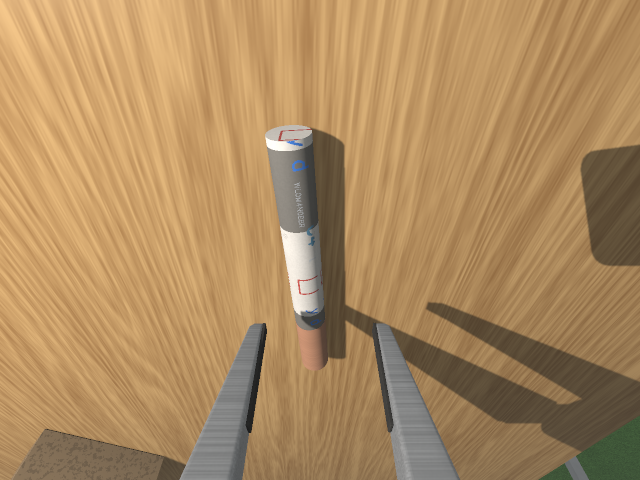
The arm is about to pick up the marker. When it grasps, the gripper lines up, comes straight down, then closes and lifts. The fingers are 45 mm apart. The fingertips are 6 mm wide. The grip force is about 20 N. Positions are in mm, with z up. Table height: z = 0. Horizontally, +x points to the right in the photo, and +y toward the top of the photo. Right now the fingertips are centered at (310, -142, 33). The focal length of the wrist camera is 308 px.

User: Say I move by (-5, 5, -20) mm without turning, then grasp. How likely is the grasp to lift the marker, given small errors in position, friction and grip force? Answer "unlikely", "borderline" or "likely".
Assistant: borderline
